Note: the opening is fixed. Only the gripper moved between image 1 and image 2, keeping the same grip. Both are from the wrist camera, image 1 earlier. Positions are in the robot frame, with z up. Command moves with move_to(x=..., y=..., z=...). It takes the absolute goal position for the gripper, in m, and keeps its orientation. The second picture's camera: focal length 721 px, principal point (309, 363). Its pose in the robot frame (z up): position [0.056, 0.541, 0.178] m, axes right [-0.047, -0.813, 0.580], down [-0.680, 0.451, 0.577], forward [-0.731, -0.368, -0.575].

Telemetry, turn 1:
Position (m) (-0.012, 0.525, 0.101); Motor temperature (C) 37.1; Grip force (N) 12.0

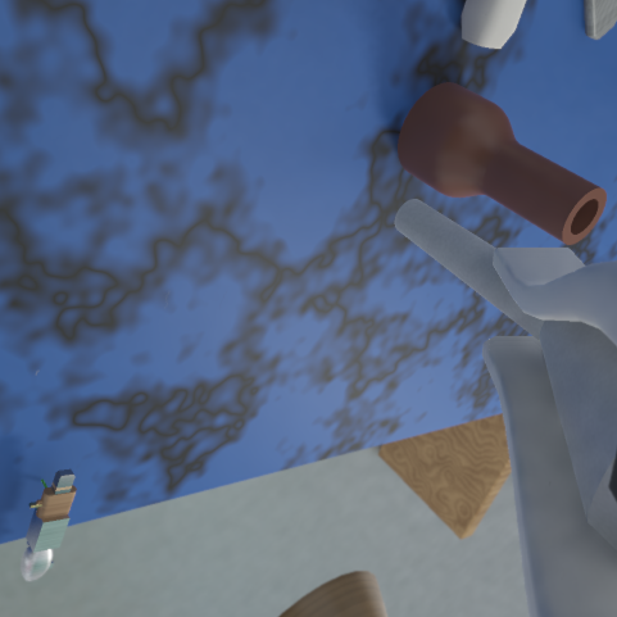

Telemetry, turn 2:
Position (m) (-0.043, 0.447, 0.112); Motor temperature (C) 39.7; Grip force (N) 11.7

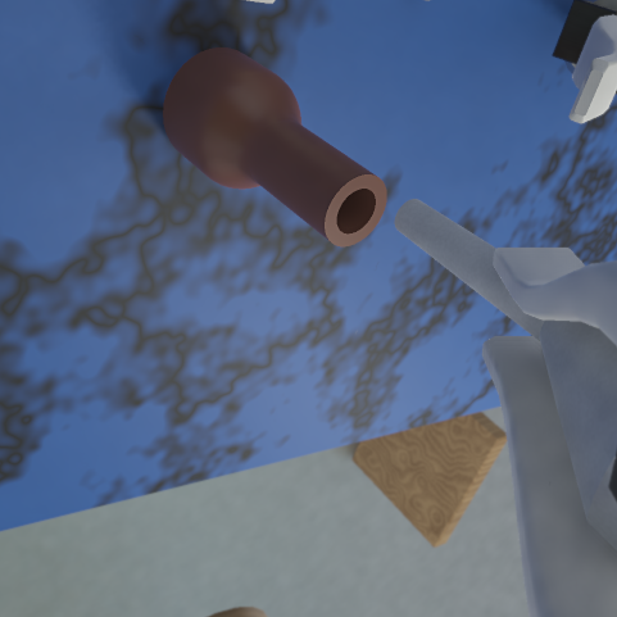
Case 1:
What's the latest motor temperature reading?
39.7 C

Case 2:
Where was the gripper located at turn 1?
(-0.012, 0.525, 0.101)

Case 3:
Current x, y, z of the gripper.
(-0.043, 0.447, 0.112)

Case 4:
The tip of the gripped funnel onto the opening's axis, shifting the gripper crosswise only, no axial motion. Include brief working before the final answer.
Now at (-0.043, 0.447, 0.112)
Move by (-0.003, 0.005, 0.000)
x: -0.043 - 0.003 = -0.046
y: 0.447 + 0.005 = 0.452
z: 0.112 + 0.000 = 0.112
Answer: move_to(x=-0.046, y=0.452, z=0.112)
